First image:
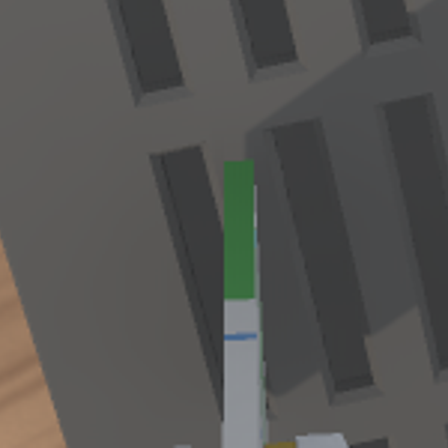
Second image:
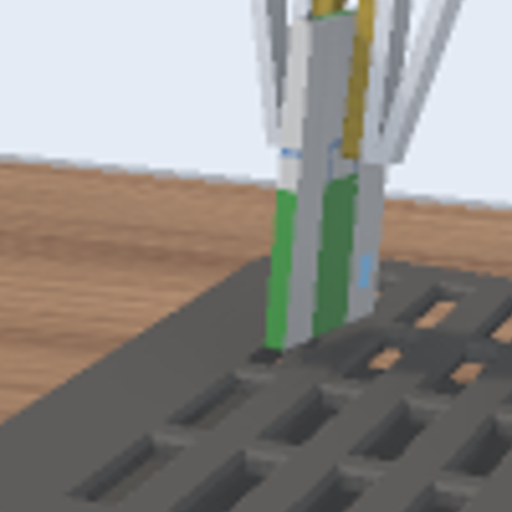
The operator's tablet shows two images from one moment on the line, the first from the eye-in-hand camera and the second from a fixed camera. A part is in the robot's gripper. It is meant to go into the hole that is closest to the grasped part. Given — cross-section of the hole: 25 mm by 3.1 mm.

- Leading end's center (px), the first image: [246, 293]
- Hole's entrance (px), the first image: [216, 291]
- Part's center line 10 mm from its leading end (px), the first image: [247, 385]
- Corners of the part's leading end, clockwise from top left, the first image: [224, 160], [253, 158], [266, 418], [239, 420]
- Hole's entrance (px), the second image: [296, 340]
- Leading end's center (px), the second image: [320, 330]
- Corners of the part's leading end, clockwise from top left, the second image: [264, 348], [355, 310], [373, 313], [284, 351]
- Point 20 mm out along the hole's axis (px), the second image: [319, 144]
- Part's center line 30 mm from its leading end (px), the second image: [345, 32]
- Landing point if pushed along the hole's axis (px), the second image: [319, 344]
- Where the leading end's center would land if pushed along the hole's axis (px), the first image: [245, 281]
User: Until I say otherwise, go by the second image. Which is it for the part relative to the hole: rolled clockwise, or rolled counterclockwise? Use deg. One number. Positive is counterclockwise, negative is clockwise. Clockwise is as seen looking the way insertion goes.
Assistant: -9
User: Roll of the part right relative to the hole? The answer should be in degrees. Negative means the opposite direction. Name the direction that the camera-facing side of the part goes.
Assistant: -9
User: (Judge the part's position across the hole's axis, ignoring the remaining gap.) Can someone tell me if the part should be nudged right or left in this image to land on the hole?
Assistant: It should be nudged left.
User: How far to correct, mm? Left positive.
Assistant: 2.3 mm
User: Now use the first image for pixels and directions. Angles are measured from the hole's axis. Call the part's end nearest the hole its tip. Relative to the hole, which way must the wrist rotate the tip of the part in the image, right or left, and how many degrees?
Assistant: Left, 2 degrees
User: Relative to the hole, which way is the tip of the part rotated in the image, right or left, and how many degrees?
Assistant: Right, 2 degrees
